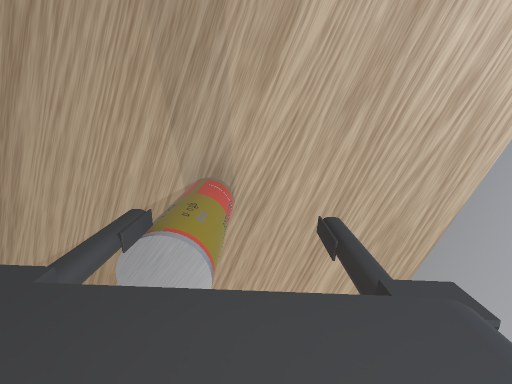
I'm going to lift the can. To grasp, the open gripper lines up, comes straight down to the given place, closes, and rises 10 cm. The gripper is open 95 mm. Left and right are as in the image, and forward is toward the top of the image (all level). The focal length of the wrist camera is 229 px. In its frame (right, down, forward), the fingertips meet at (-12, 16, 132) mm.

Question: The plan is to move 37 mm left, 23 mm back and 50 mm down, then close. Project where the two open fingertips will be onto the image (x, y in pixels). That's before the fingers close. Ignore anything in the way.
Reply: (137, 219) and (254, 224)

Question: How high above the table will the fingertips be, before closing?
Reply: 71 mm

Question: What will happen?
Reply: It's held firmly, and lifts cleanly.
